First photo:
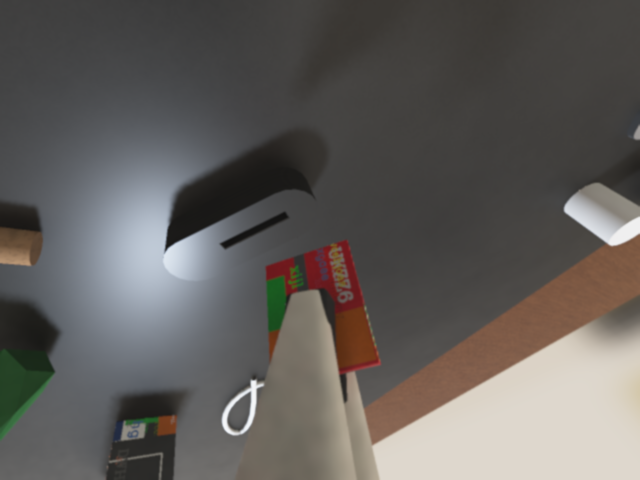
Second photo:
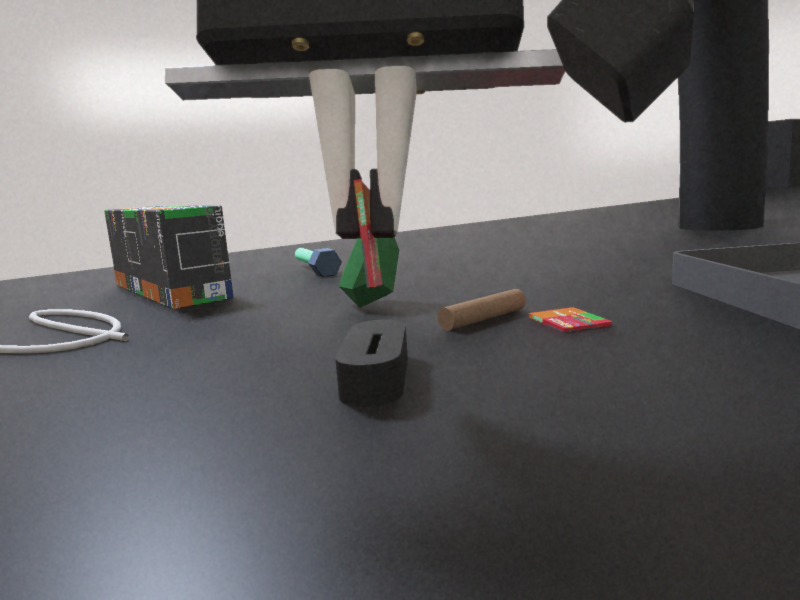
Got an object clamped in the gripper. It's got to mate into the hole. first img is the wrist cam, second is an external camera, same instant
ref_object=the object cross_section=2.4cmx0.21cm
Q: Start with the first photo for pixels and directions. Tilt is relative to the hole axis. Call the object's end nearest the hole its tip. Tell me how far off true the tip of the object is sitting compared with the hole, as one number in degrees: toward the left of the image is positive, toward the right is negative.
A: -7.9°
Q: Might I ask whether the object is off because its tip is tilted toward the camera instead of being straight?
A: Yes
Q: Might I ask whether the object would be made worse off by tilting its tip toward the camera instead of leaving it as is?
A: Yes
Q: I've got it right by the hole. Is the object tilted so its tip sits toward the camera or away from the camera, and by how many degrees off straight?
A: Tip toward the camera, 6.0°
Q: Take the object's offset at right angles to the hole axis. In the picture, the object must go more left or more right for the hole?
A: More left
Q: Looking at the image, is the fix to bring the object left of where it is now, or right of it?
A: The fix is to bring it left.
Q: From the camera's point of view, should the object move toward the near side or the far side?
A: Toward the far side.
